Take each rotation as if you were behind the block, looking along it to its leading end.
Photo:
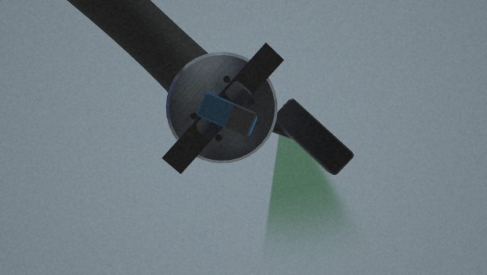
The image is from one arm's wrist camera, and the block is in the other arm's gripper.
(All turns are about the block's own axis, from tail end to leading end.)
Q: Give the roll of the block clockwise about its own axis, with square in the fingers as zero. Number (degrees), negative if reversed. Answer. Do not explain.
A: 19
